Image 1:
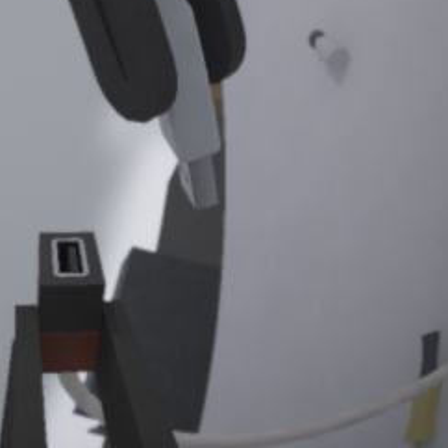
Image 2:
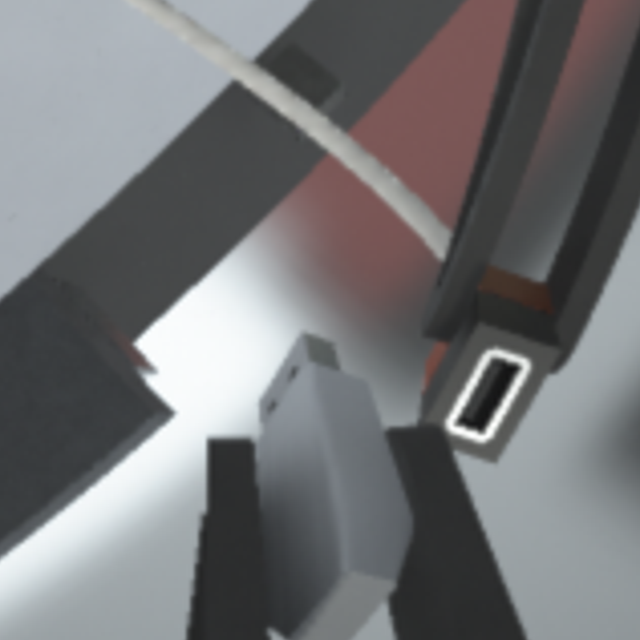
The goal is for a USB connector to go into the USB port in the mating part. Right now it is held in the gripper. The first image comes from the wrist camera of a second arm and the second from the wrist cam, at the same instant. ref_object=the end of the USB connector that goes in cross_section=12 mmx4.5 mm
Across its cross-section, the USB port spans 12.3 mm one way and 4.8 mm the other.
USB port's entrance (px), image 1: (69, 256)
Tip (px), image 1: (198, 193)
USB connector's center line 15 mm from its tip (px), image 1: (186, 128)
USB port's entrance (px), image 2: (488, 395)
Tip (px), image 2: (295, 372)
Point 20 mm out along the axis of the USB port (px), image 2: (488, 468)
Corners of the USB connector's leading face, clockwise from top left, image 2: (301, 329), (333, 341), (289, 413), (256, 402)
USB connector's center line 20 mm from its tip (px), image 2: (312, 462)
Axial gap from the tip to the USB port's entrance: 12.8 mm
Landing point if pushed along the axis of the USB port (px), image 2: (312, 334)
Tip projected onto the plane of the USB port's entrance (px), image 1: (190, 245)
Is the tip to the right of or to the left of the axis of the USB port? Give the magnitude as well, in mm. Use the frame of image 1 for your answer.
24.9 mm right
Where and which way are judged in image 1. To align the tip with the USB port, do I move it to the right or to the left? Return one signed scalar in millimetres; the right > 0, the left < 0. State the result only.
-24.9
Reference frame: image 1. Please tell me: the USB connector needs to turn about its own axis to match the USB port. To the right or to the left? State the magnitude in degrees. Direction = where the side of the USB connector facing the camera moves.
4 deg right
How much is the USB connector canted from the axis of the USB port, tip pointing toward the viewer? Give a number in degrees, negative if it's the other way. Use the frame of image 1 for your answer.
-6
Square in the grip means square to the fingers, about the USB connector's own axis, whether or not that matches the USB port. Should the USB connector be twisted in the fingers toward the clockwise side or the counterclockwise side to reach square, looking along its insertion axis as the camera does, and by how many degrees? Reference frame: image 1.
the counterclockwise side, 26 degrees
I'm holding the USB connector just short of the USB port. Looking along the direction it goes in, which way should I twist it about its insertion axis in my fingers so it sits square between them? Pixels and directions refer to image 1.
Counterclockwise
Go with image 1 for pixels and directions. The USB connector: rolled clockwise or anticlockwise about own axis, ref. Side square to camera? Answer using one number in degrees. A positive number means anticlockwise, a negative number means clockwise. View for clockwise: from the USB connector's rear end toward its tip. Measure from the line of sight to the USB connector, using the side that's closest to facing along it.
11
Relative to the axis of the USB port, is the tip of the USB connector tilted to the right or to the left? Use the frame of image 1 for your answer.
Right
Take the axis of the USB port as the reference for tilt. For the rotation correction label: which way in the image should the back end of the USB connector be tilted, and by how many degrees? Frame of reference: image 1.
Right, 16°
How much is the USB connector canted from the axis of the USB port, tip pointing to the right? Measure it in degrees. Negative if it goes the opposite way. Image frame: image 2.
-16
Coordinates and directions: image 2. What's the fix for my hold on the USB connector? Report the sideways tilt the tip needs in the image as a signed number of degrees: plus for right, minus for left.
16°
